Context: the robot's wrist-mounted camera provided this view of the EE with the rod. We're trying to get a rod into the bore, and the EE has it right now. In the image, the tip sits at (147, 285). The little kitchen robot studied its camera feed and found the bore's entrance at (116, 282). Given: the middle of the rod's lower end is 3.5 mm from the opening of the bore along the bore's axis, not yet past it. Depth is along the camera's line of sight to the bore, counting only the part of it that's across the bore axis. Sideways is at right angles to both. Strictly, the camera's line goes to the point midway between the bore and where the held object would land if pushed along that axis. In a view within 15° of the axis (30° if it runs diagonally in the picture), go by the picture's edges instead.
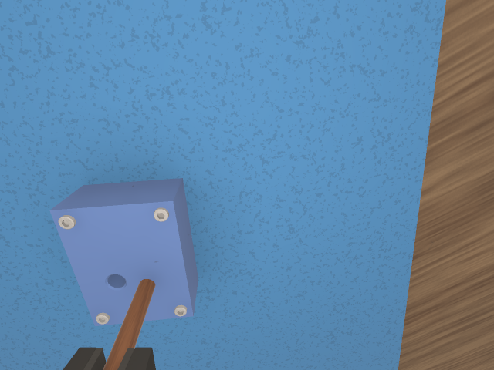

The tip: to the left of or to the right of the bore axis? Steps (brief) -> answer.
Tip at (147, 285), bore at (116, 282)
Gap along the axis ≈ 3.5 mm
Pushed straight in, it lands at (149, 279)
Its miss has a component of 29.4 px right
Scale that way ≈ 2.24 px/mm
Offset = 29.4 / 2.24 = 13.1 mm
=> right
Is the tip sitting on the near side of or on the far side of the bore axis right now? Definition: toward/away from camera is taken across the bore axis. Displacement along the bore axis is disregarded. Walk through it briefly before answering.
Tip at (147, 285), bore at (116, 282)
Gap along the axis ≈ 3.5 mm
Pushed straight in, it lands at (149, 279)
Its miss has a component of 12.8 px to the near side
Scale that way ≈ 1.7 px/mm
Offset = 12.8 / 1.7 = 7.5 mm
=> near side
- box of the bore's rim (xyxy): [106, 275, 125, 289]
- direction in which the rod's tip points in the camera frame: [-0.08, -0.38, 0.92]
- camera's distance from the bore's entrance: 14.0 cm
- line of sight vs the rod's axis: 45°
